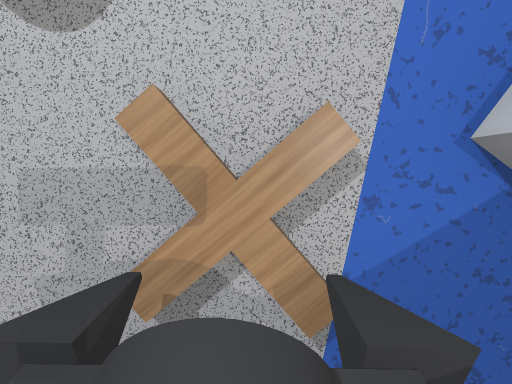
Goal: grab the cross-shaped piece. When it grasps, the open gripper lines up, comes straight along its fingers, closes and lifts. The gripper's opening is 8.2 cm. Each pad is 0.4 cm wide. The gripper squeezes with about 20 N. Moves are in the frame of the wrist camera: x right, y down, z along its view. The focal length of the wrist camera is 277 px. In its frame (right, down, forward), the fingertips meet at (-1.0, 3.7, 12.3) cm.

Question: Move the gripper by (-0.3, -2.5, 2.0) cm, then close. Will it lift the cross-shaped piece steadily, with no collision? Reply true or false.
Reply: true

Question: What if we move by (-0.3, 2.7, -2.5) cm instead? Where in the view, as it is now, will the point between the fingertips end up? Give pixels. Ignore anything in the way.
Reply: (220, 373)

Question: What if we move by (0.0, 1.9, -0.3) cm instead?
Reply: (233, 321)

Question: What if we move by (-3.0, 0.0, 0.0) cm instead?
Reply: (166, 276)

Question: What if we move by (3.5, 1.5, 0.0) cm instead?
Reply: (313, 309)

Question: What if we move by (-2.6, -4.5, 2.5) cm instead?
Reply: (189, 177)

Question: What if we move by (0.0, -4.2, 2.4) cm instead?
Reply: (237, 183)
